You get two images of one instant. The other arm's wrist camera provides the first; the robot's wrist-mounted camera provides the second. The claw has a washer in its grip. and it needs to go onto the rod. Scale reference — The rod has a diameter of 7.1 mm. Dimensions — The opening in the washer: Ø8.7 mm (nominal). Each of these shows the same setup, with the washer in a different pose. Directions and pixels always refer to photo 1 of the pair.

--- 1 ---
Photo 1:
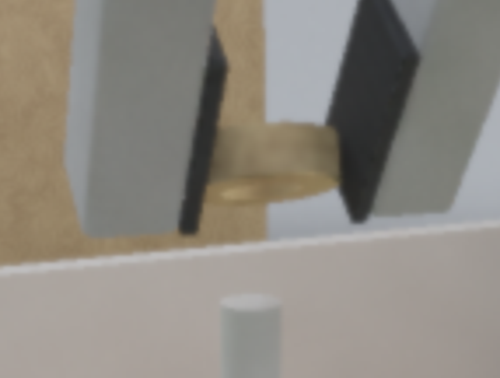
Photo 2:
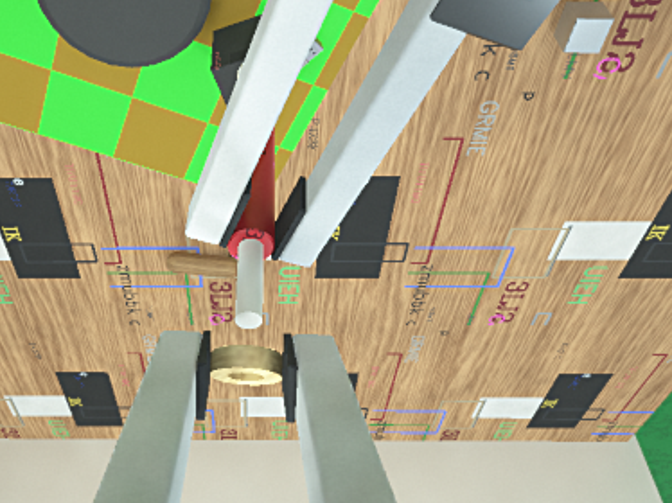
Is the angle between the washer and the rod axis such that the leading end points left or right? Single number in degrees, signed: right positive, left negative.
+5
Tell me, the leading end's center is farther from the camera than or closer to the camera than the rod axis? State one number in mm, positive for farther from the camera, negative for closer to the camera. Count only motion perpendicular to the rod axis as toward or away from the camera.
-3.3
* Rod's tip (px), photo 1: [250, 302]
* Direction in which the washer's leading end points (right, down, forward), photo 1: [0.08, 1.00, 0.00]

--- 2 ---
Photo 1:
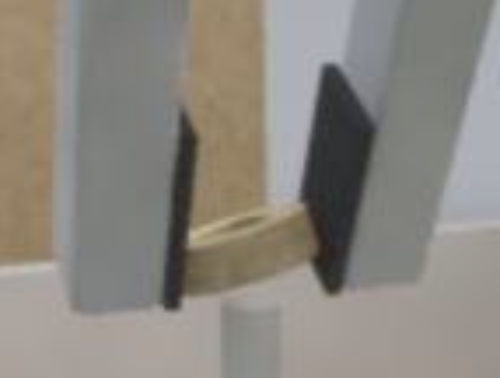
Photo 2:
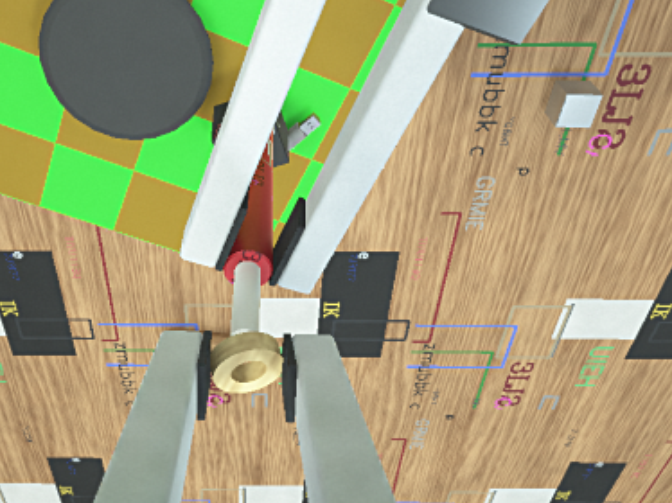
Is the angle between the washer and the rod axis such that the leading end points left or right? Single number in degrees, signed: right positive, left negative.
+17
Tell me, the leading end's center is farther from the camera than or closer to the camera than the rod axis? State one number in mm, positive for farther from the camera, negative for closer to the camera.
+1.6
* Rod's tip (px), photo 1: [250, 302]
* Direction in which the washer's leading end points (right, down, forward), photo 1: [0.29, 0.92, 0.27]

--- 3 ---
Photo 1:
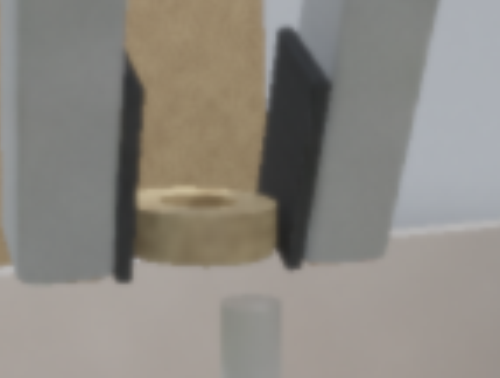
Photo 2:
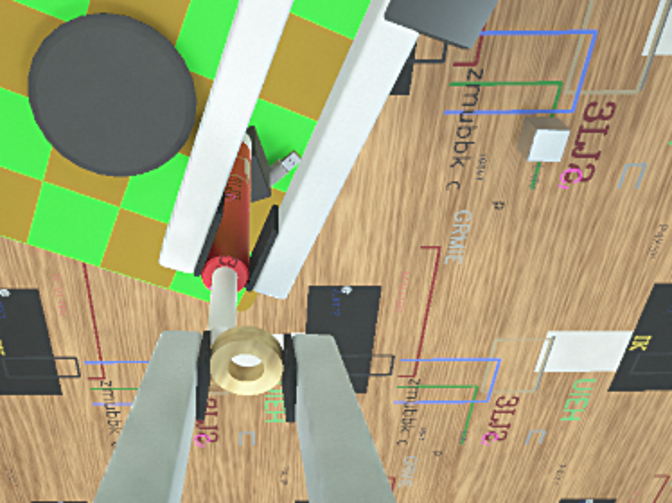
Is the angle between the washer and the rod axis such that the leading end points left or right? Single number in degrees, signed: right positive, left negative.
-2
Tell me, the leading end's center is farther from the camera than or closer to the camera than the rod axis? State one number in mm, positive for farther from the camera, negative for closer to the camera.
-2.7
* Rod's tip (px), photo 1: [250, 302]
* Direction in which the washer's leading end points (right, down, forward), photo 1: [-0.03, 0.94, 0.33]
